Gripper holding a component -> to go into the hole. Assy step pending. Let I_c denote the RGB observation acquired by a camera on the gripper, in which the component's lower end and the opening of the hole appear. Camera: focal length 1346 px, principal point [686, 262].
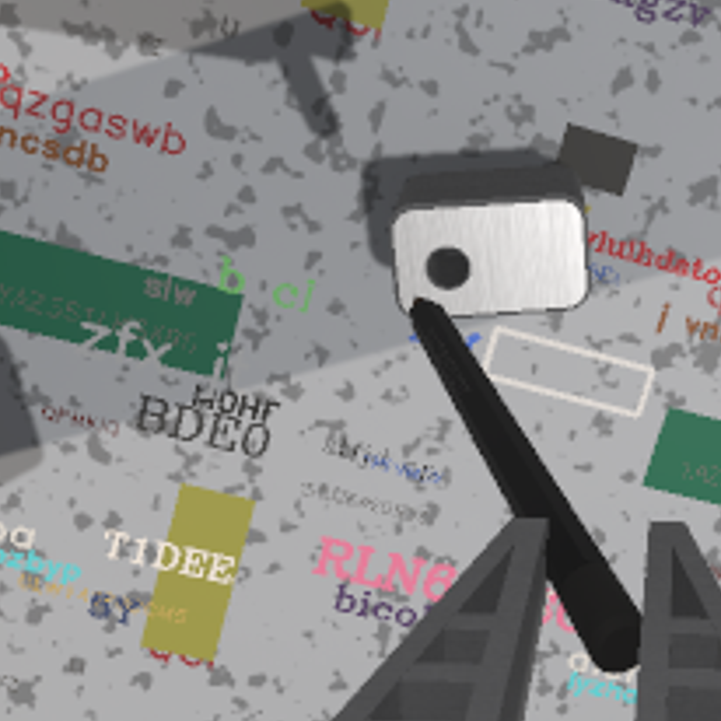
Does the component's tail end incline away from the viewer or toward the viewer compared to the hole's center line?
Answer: toward
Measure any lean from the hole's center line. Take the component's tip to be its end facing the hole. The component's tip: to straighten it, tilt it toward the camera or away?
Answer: Toward, by 5°.
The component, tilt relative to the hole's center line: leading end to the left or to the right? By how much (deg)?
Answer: left, 13°
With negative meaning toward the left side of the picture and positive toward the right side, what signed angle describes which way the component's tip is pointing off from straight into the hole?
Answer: -13°
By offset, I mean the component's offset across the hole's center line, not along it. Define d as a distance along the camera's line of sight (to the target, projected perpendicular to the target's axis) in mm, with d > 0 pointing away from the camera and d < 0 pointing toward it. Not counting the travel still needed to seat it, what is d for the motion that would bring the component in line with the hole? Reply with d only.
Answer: 11.7
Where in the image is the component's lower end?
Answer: [415, 297]
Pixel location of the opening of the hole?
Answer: [447, 268]
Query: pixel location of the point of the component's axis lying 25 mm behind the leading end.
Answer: [437, 333]
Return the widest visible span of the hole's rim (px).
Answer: 41 px
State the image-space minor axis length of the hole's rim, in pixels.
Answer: 39 px
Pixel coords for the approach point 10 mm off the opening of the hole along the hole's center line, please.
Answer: [445, 280]
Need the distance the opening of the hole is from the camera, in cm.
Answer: 33.9 cm
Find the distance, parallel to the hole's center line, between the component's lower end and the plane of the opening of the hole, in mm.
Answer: Can't tell exactly at this size: probably 44 to 79 mm. A closer look would settle it.
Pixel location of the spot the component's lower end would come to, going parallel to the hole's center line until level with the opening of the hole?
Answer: [437, 219]
